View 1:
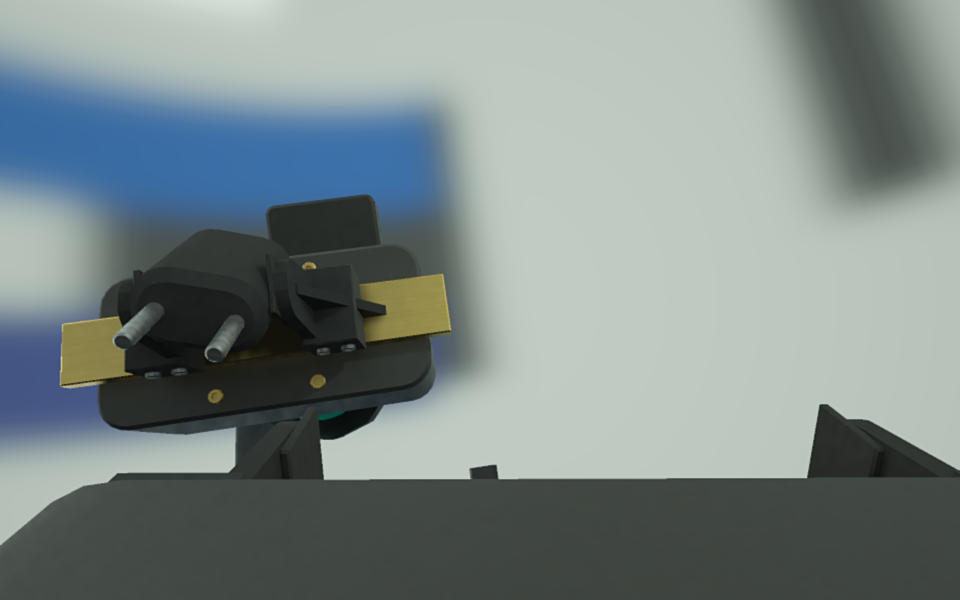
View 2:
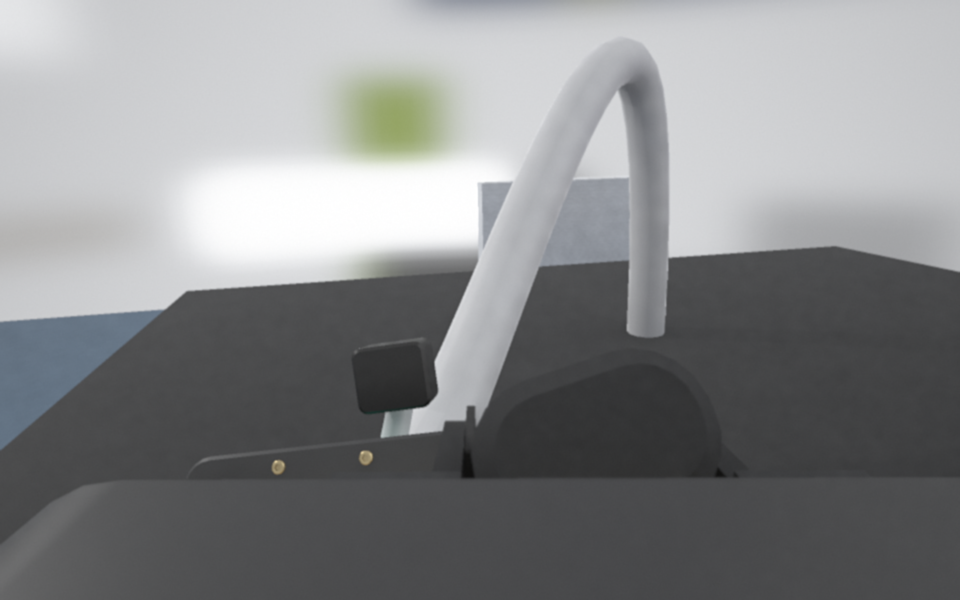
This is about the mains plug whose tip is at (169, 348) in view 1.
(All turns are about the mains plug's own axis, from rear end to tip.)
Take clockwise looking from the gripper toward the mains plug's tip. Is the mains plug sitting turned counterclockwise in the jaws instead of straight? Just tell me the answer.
Yes
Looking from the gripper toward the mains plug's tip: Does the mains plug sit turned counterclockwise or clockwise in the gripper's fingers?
Counterclockwise
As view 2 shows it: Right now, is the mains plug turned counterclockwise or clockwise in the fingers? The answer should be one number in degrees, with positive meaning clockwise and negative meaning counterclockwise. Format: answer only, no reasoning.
-18.5
